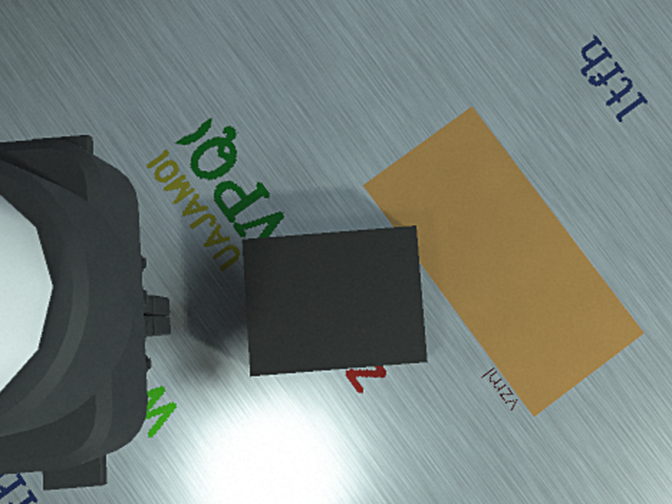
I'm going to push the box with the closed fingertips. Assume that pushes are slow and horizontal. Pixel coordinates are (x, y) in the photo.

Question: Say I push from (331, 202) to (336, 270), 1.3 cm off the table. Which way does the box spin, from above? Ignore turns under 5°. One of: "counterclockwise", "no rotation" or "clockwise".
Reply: no rotation
